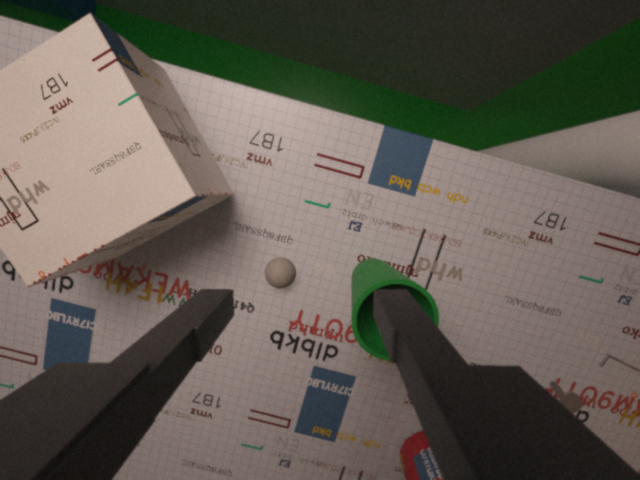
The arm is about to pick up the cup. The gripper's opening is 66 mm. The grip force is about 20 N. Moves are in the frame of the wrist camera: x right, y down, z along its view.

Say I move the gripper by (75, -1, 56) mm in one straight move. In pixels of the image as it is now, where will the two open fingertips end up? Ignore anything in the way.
(371, 281) and (470, 282)

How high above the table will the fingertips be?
111 mm

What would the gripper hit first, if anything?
Nothing

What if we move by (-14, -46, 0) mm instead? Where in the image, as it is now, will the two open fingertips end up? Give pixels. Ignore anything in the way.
(205, 204) and (344, 204)

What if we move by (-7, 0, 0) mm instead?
(219, 302) and (358, 302)

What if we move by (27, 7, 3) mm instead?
(292, 315) and (429, 315)

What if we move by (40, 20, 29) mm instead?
(318, 326) and (434, 326)

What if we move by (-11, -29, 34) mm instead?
(231, 240) and (343, 240)

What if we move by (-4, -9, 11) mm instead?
(232, 280) and (362, 281)

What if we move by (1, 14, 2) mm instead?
(237, 330) and (374, 331)

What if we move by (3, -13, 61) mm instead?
(264, 264) and (360, 264)
